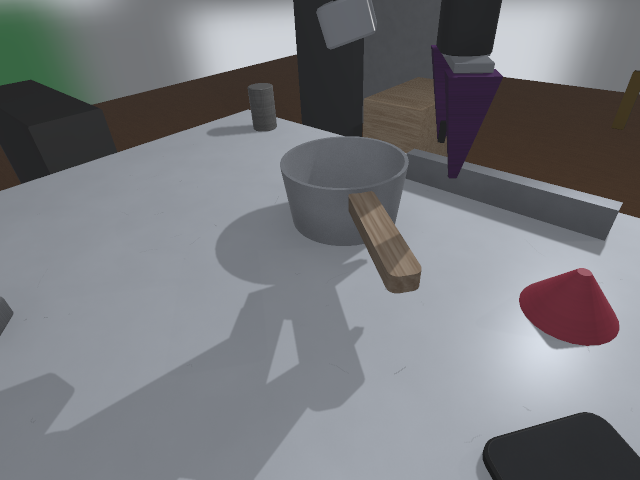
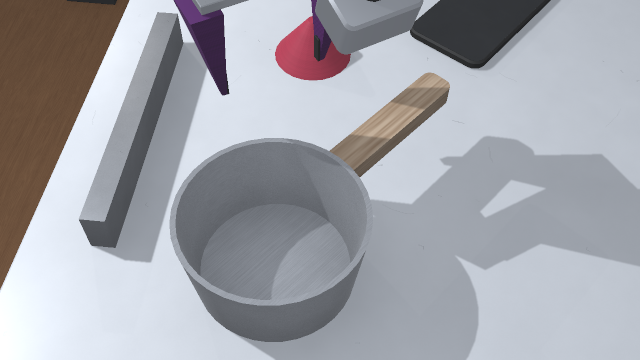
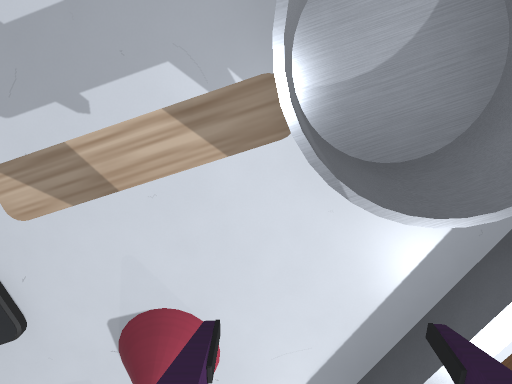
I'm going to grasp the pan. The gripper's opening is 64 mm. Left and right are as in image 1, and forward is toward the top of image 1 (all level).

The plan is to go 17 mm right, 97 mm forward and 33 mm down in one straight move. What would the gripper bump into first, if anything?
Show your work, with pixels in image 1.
Path of the gripper's tip: [445, 158] to [433, 149]
Height above the table: 84 mm to 51 mm
Nothing is in the way.
Answer: Nothing
